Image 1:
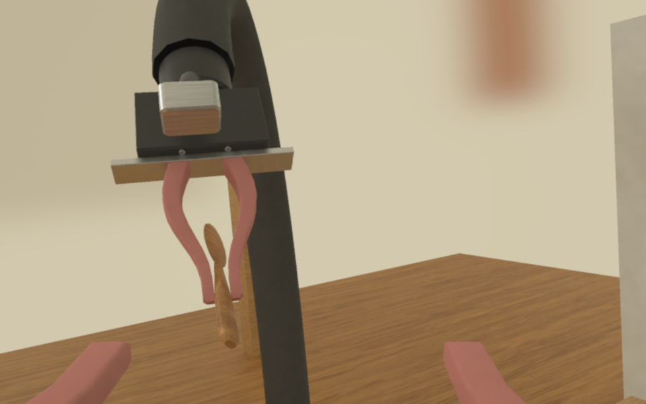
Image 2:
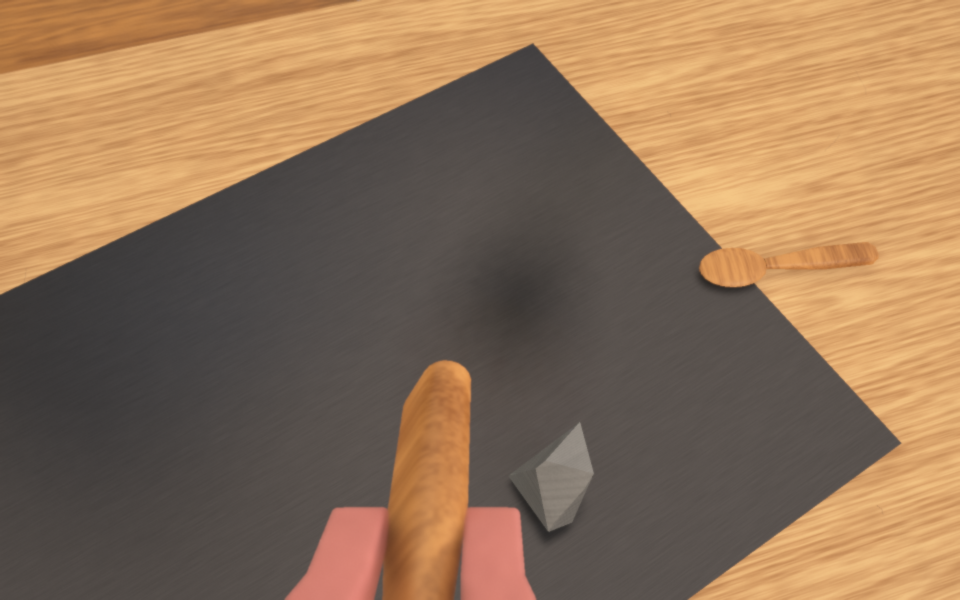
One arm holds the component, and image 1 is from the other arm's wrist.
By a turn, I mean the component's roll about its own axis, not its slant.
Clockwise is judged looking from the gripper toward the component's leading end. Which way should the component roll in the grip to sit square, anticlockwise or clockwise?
Anticlockwise

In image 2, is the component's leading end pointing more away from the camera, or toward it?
Away

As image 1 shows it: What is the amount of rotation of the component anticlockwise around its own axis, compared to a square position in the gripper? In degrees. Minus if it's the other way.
30

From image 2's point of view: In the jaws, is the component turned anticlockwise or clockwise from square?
Clockwise
